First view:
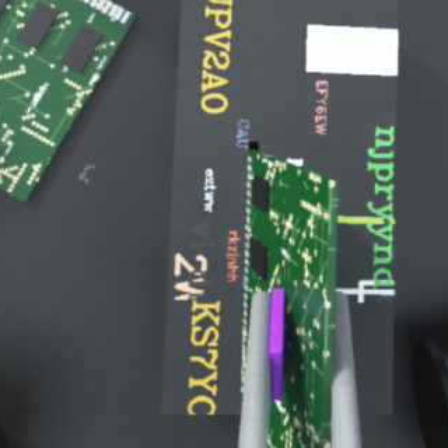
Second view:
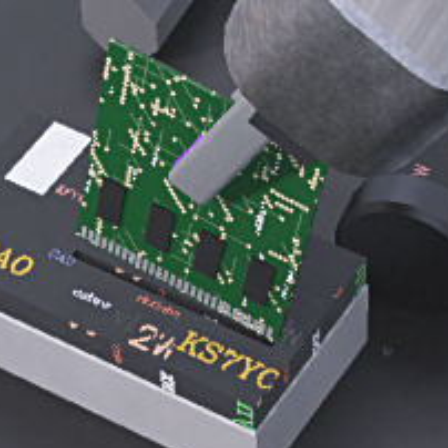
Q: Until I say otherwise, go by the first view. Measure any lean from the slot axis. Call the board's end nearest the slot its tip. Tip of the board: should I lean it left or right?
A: Right.
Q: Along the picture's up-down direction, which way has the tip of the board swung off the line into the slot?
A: Upward
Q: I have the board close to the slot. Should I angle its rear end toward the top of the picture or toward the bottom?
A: Top
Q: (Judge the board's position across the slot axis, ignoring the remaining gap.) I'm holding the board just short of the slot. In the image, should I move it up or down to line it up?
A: up
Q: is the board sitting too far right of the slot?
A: no
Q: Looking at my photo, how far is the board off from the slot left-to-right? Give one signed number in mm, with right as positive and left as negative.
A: -1 mm
